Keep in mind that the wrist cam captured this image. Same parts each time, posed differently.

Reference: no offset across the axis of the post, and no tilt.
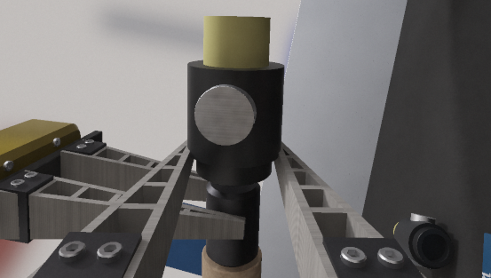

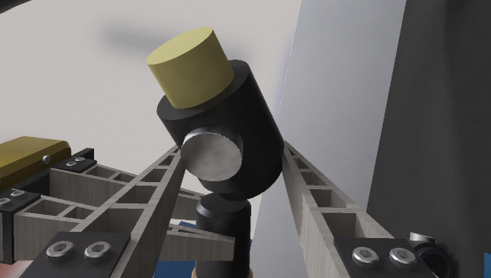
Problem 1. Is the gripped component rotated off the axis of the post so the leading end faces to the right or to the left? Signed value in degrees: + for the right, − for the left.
25
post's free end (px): [223, 201]
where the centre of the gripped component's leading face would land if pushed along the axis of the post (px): [247, 196]
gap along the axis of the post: 12 mm

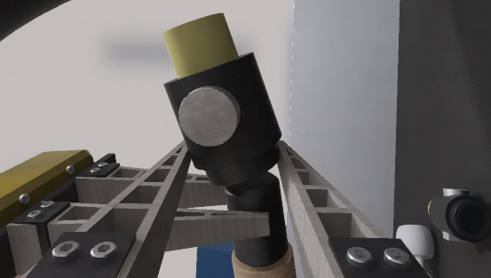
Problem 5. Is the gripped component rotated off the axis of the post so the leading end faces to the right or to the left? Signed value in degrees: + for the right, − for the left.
11
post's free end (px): [251, 179]
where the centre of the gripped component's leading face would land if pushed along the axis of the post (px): [246, 177]
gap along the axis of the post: 5 mm

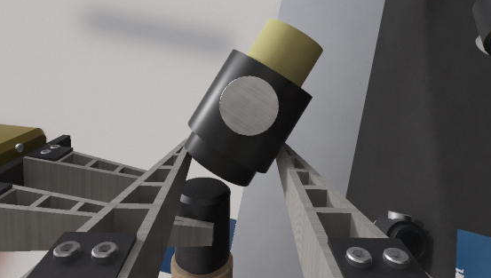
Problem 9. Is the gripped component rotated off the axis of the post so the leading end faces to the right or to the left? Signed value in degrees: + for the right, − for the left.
-31
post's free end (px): [202, 187]
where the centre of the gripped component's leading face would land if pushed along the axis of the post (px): [216, 183]
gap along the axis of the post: 10 mm

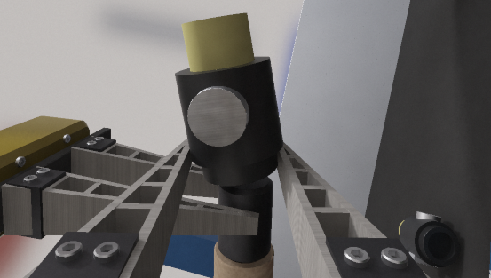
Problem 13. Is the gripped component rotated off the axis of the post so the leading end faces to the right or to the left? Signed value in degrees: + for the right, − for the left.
11
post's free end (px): [246, 178]
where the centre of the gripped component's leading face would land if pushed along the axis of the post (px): [240, 178]
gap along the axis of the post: 5 mm

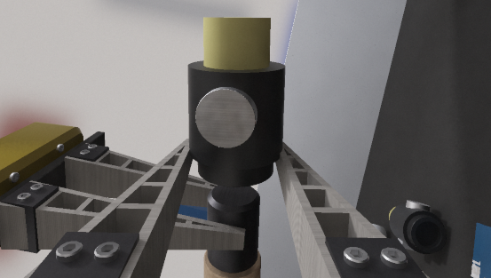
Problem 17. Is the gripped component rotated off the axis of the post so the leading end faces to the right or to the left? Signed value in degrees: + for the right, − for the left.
1
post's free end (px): [233, 193]
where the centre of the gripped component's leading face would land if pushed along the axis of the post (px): [234, 195]
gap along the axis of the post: 14 mm

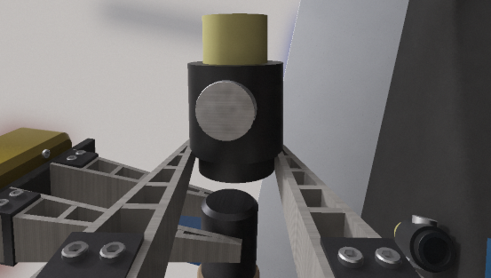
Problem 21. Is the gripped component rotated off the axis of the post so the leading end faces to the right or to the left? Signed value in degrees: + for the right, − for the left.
2
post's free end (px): [229, 200]
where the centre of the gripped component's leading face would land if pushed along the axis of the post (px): [236, 190]
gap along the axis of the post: 12 mm

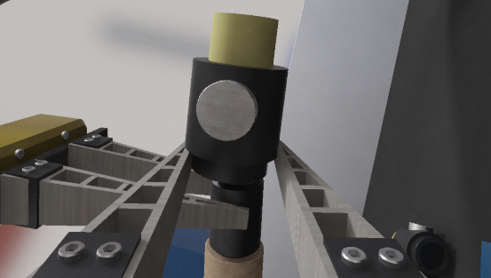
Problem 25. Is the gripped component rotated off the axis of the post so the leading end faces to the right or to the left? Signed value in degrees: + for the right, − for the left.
-4
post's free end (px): [237, 175]
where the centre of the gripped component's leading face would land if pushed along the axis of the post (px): [228, 179]
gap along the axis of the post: 6 mm
